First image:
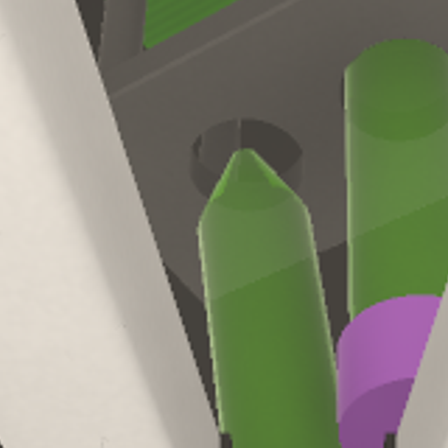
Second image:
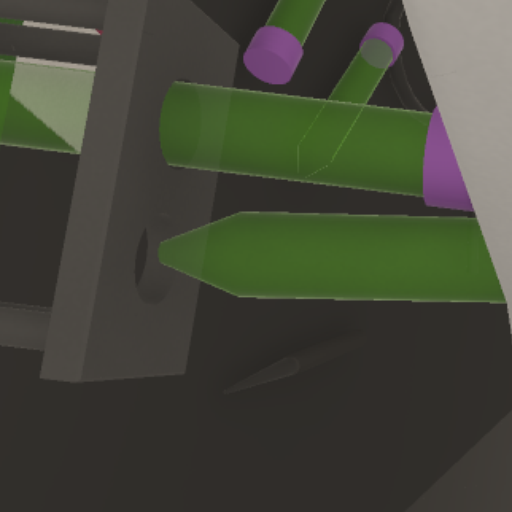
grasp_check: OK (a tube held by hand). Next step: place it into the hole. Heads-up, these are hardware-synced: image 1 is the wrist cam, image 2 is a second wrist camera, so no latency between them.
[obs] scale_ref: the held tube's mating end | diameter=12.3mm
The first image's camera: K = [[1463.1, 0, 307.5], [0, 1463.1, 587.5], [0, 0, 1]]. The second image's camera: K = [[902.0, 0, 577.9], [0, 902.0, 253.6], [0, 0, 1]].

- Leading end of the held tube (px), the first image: (244, 159)
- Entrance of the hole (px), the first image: (246, 166)
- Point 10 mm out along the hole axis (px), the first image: (244, 228)
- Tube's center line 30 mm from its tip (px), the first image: (273, 359)
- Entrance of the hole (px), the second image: (158, 259)
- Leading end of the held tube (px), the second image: (162, 252)
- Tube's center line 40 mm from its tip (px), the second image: (446, 259)
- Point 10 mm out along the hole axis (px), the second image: (227, 268)
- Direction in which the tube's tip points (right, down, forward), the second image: [-1.00, -0.02, -0.07]
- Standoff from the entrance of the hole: 1.3 mm
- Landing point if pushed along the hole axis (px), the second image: (153, 251)
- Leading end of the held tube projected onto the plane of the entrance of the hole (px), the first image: (245, 152)
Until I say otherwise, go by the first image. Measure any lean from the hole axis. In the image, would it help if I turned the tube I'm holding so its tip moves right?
Yes
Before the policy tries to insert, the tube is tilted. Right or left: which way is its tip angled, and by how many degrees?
Left, 7 degrees
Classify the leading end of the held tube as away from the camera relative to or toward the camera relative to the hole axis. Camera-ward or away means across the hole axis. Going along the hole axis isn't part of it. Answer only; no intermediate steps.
Toward
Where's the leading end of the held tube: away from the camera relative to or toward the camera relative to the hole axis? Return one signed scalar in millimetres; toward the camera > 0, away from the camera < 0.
2.1
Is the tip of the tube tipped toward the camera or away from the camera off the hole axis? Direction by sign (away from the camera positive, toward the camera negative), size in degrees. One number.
1
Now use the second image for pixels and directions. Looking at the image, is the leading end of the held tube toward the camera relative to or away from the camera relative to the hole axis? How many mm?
Toward, 1.8 mm
